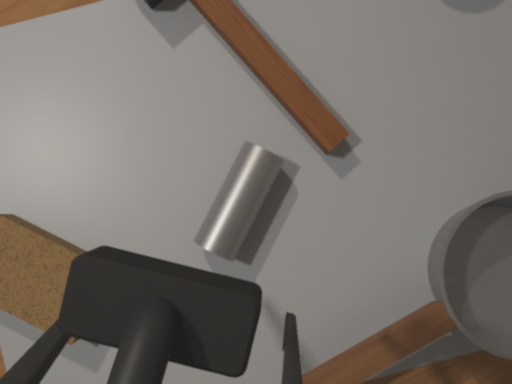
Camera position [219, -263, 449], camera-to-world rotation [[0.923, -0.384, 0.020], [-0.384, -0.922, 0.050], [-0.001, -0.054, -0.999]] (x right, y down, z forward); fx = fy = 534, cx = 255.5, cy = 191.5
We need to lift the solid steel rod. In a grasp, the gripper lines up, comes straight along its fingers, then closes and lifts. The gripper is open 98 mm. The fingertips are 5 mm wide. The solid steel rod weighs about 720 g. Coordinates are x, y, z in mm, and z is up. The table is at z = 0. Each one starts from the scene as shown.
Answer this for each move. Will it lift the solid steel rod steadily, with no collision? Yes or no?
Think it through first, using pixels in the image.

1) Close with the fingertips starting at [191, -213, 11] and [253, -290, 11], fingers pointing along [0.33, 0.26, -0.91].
Open fingertips: [202, 177] and [307, 235]
Their height above the table: 11 mm
Way in: clear.
The fingers overlap it by 28 mm from their tips.
Width at the pads: 35 mm
Once gripped, the pads press on it head-on.
Weight: about 720 g
Center of mass: [238, 201]
The pads can hold that.
Answer: Yes

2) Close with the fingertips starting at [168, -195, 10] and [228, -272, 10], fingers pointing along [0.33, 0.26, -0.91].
Open fingertips: [168, 167] and [271, 226]
Their height above the table: 10 mm
Way in: clear.
The fingers overlap it by 30 mm from their tips.
Width at the pads: 35 mm
Once gripped, the pads press on it head-on.
Weight: about 720 g
Center of mass: [238, 201]
The pads can hold that.
Answer: Yes

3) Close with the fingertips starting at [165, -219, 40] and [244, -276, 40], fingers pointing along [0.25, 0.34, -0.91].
Open fingertips: [168, 194] and [293, 224]
Their height above the table: 40 mm
Way in: clear.
Between the pads: nothing. They close 3 mm short of it.
Answer: No

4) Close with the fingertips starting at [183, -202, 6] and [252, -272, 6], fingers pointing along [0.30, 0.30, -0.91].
Open fingertips: [188, 170] and [297, 215]
Their height above the table: 6 mm
Way in: clear.
The fingers overlap it by 34 mm from their tips.
Width at the pads: 36 mm
Once gripped, the pads press on it about 5° from head-on.
Weight: about 720 g
Center of mass: [238, 201]
The pads can hold that.
Answer: Yes
